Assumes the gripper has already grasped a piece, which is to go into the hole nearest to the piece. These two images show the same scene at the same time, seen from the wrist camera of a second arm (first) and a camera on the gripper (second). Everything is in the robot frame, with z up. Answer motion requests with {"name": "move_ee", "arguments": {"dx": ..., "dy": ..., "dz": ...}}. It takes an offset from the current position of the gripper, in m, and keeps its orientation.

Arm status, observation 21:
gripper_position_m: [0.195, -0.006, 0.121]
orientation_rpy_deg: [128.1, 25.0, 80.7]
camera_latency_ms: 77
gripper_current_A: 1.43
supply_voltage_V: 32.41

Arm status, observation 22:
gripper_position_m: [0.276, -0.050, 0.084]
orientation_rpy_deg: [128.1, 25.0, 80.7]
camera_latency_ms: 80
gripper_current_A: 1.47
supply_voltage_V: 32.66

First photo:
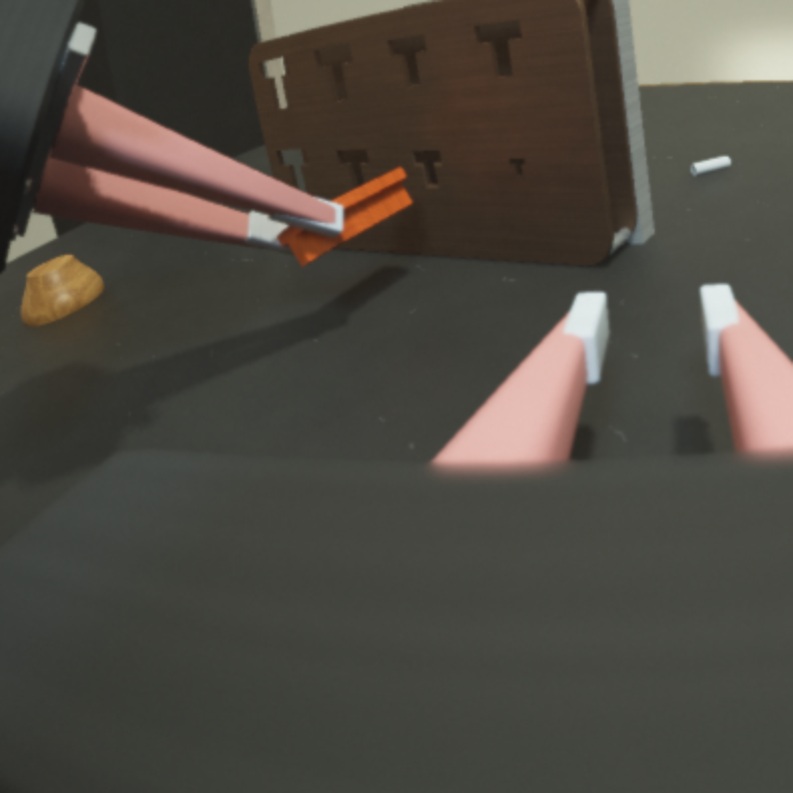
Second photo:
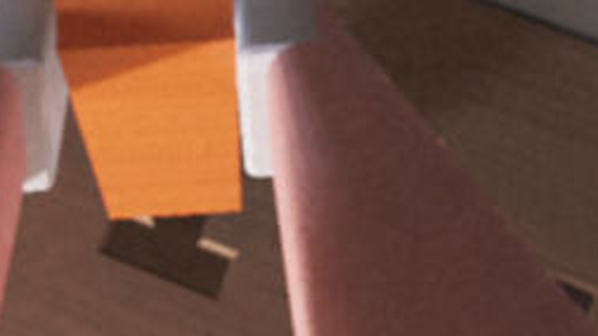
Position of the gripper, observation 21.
[0.195, -0.006, 0.121]
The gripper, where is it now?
[0.276, -0.050, 0.084]
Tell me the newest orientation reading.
[128.1, 25.0, 80.7]
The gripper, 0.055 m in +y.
{"name": "move_ee", "arguments": {"dx": 0.000, "dy": 0.055, "dz": 0.000}}
